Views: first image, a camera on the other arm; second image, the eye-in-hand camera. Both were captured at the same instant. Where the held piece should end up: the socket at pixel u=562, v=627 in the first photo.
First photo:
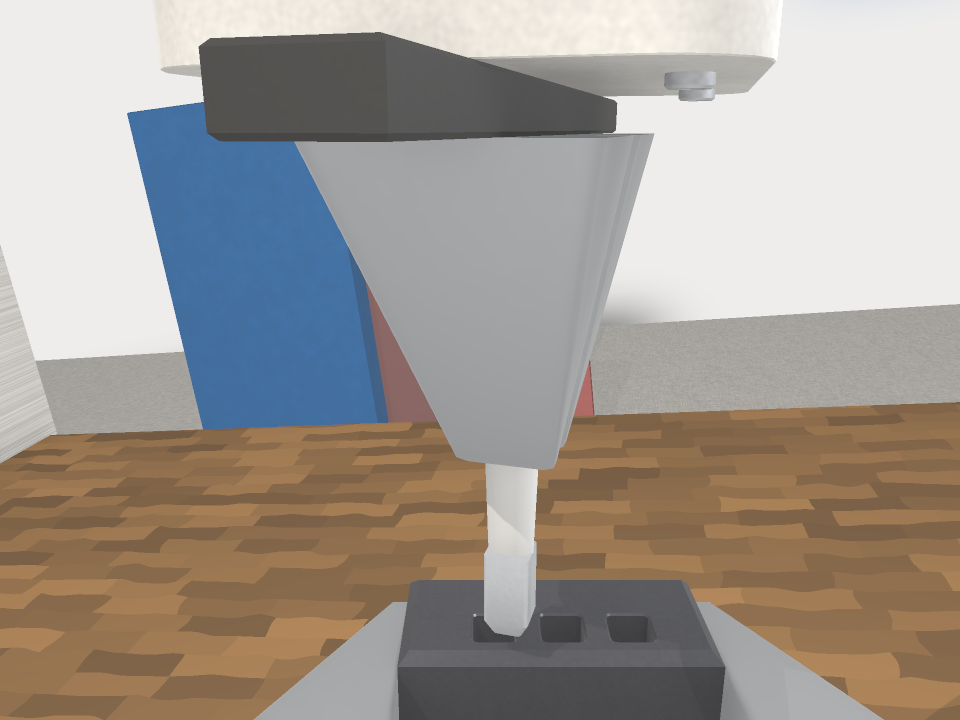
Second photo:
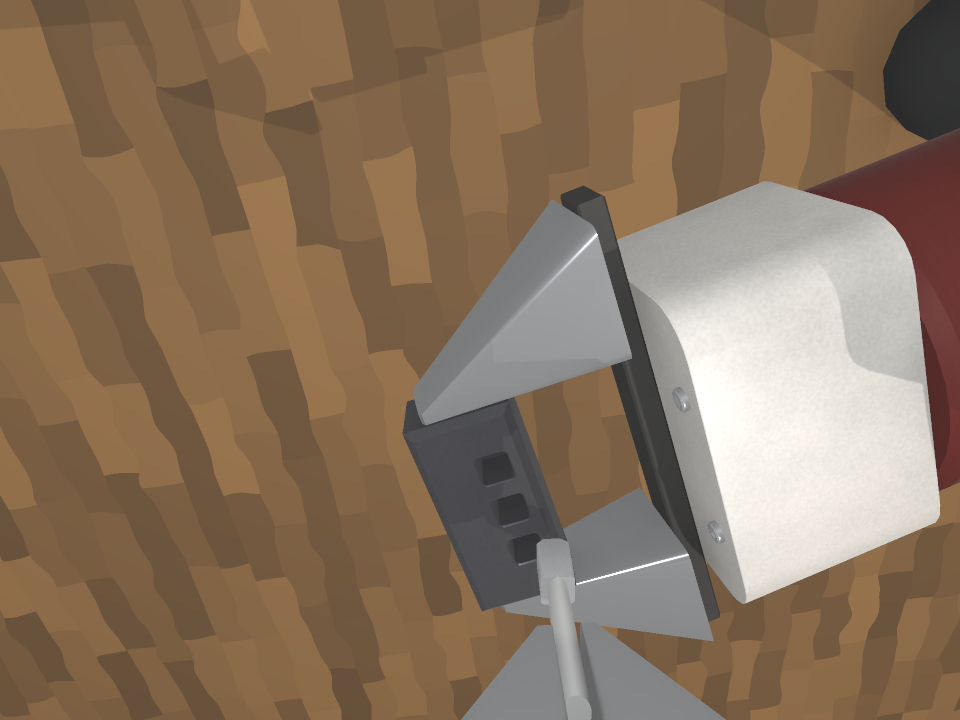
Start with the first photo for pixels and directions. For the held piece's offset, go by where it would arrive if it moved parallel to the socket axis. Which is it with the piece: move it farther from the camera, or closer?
Move it farther from the camera, 6.7 mm.
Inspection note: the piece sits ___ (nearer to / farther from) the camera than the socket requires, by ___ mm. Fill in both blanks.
Nearer to, 6.7 mm
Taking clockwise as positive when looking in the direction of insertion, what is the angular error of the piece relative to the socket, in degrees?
16°
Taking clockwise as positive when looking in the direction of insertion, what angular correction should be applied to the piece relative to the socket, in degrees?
-16°
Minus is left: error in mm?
-8.2 mm
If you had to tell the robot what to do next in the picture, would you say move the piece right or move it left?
I'd say move it right.
